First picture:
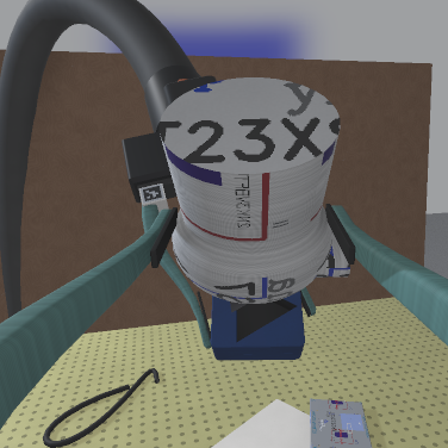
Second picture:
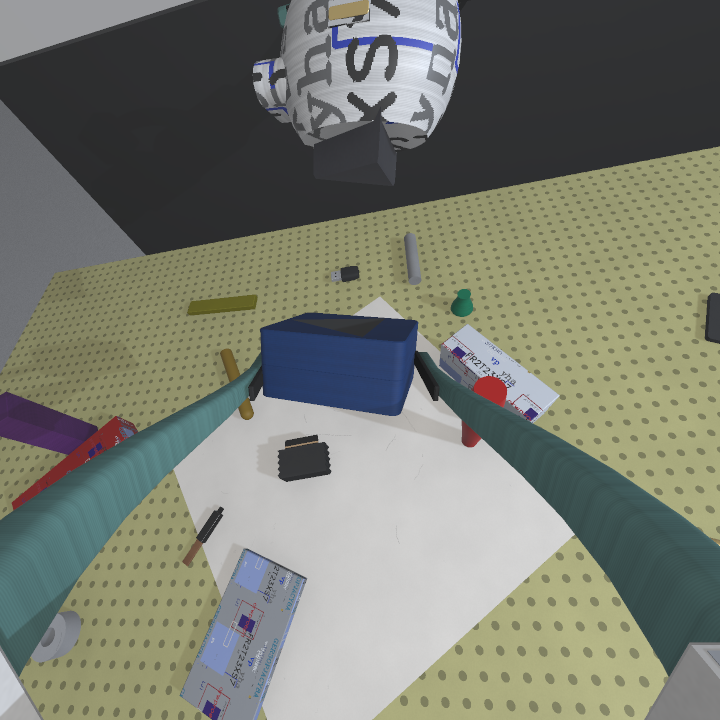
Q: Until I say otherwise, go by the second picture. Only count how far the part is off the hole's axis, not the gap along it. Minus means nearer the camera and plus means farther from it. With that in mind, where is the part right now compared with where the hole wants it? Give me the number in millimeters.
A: +7 mm

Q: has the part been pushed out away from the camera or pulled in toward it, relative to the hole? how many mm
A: pushed out away from the camera, 7 mm

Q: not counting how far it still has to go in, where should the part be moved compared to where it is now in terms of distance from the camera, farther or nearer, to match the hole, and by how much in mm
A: nearer, 7 mm

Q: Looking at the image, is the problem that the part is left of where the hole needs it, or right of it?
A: It's right of it.
